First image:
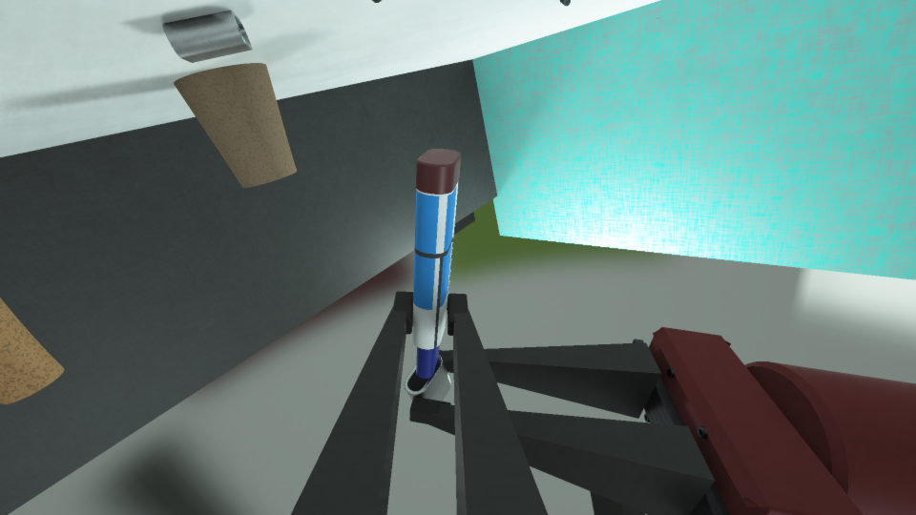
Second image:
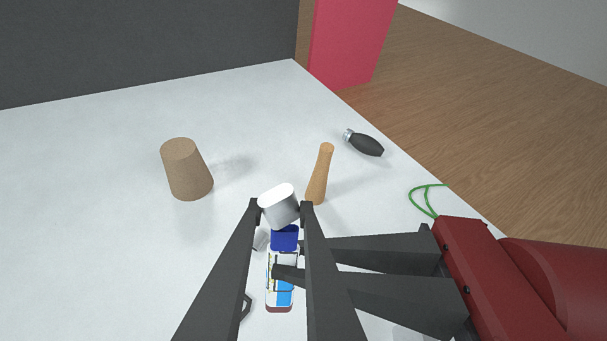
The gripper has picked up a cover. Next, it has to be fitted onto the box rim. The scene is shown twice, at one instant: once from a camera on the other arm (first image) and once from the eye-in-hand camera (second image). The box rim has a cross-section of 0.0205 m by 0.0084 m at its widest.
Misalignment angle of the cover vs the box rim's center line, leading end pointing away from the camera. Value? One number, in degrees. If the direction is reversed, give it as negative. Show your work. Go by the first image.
Leading end at (423, 372)
20 mm back along its center line: (431, 389)
If it were straight, that would be at (422, 399)
The difference has a component of 8.0 px further from the camera
At about 1.53 px/mm, that's 8.0 / 1.53 = 5.2 mm
Its back end leans asin(5.2 / 20) = 15° that way, so its leading end points nearer to the camera
=> -15
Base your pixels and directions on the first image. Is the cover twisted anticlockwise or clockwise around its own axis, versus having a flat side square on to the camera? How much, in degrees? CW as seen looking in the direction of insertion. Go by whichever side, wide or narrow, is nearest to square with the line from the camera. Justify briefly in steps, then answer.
Across its leading end, its midline runs from (409, 393) to (436, 352)
Square to the camera, that would run from (401, 384) to (444, 360)
So it's rolled about 31° clockwise
=> clockwise, 31 deg
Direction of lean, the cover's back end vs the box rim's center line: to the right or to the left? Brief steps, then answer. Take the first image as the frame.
Leading end at (423, 372)
20 mm back along its center line: (431, 389)
If it were straight, that would be at (422, 399)
The difference has a component of 9.4 px to the right
At about 1.85 px/mm, that's 9.4 / 1.85 = 5.1 mm
Its back end leans asin(5.1 / 20) = 15° that way, so its leading end points to the left
=> right
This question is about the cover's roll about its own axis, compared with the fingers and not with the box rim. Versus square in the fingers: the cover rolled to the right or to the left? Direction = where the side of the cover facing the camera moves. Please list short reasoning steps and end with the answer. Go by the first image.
Across its leading end, its midline runs from (409, 393) to (436, 352)
Square in the fingers, that would run from (419, 396) to (426, 350)
So it's rolled about 27° to the left
=> left
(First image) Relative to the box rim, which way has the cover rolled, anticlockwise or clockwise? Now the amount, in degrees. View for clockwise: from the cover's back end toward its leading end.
anticlockwise, 23 deg
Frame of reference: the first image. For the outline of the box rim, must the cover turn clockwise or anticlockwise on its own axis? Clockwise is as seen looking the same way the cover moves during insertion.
clockwise
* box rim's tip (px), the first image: (427, 362)
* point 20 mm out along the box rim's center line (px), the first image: (426, 390)
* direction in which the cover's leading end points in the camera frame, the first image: [-0.18, -0.70, -0.69]
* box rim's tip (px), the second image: (285, 228)
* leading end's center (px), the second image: (285, 218)
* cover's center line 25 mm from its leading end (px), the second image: (275, 196)
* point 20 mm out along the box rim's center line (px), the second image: (286, 206)
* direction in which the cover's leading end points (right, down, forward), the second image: [0.21, 0.71, 0.67]
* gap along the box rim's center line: 7.5 mm
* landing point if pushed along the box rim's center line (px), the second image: (284, 225)
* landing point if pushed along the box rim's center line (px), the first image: (423, 361)
